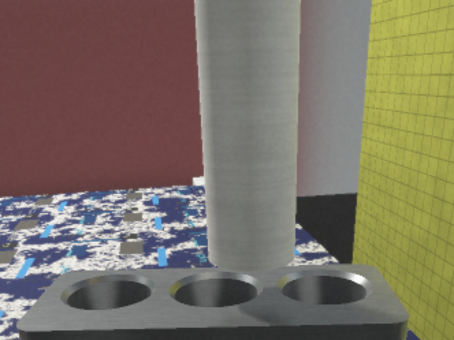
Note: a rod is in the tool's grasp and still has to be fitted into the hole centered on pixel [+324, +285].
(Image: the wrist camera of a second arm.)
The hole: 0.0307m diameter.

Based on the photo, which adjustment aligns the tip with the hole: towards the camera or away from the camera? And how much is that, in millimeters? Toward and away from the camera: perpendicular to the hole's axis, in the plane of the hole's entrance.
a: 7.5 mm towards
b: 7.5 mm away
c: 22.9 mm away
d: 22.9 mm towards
b
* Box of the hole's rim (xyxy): [282, 271, 367, 302]
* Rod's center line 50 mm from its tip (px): (248, 99)
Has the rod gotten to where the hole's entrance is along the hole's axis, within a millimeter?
No
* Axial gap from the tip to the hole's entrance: 13.6 mm
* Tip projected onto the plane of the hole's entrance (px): (252, 292)
